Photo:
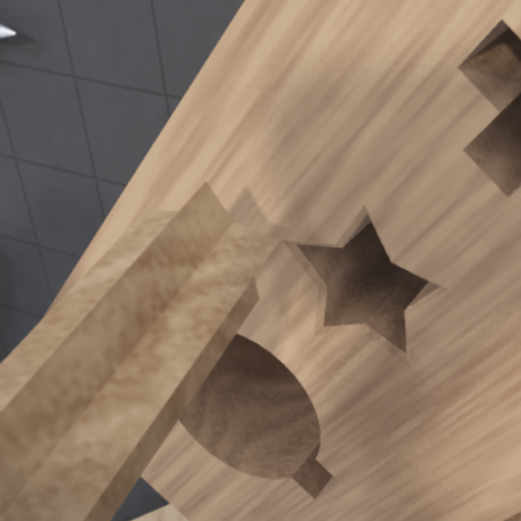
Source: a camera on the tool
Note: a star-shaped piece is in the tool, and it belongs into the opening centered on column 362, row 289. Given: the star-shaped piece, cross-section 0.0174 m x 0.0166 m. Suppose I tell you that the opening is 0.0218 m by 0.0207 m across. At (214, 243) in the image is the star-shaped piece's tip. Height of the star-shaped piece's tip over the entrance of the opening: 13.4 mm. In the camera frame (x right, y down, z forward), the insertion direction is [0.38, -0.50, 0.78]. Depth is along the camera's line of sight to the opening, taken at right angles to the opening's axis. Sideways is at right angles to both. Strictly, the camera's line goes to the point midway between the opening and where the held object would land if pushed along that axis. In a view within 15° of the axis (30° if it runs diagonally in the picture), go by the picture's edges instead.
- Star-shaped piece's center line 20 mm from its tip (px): (128, 352)
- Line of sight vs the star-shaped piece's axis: 47°
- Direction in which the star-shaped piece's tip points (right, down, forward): [0.25, -0.63, 0.74]
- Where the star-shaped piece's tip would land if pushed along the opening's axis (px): (273, 199)
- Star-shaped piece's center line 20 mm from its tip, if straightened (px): (100, 328)
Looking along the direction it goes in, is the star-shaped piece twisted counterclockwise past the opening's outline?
No.
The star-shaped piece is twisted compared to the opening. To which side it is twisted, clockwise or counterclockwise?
Clockwise
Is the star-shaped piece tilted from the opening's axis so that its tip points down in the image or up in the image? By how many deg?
11° up
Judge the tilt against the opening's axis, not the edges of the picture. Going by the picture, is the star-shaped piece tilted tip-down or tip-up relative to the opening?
tip-up
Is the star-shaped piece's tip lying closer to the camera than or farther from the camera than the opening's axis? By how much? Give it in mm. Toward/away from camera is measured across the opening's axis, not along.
1 mm farther
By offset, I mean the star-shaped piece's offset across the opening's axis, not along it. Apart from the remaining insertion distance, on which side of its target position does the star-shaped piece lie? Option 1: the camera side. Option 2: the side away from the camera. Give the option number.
2
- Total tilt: 11°
